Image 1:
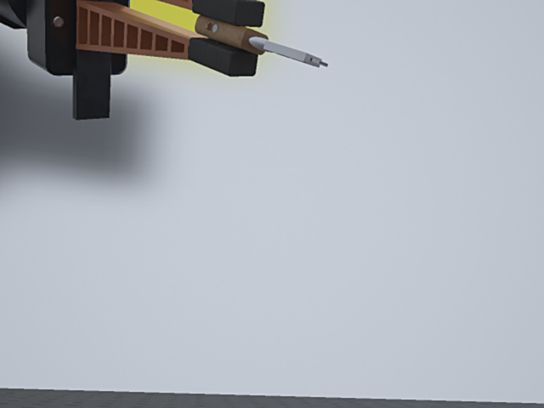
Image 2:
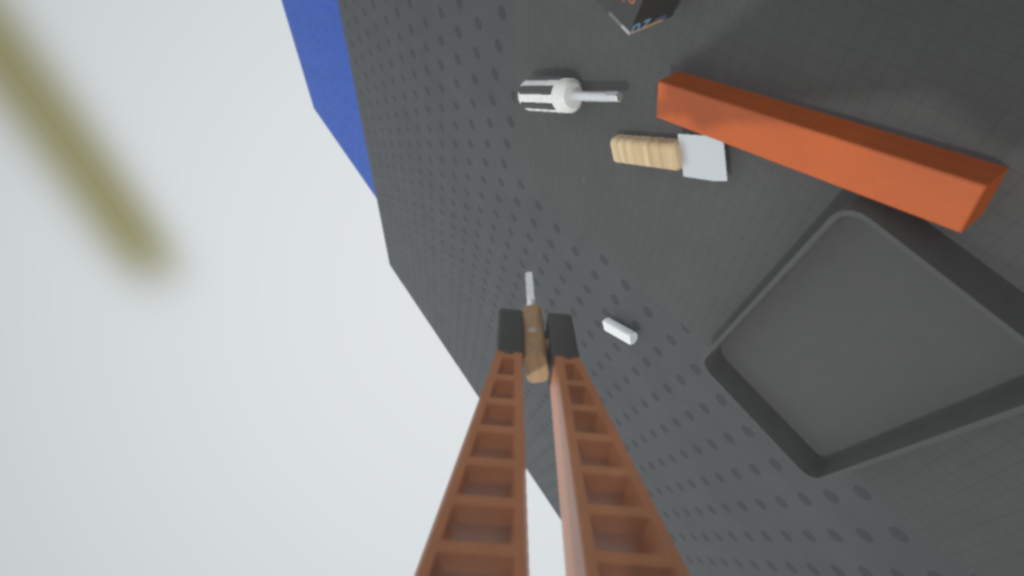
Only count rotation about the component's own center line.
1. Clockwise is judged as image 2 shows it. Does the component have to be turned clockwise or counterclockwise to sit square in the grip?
clockwise
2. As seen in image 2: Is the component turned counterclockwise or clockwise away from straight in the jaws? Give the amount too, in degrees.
15° counterclockwise
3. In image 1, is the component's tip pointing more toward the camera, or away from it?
toward
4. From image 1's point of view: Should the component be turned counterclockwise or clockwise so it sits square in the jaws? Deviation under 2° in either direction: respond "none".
counterclockwise
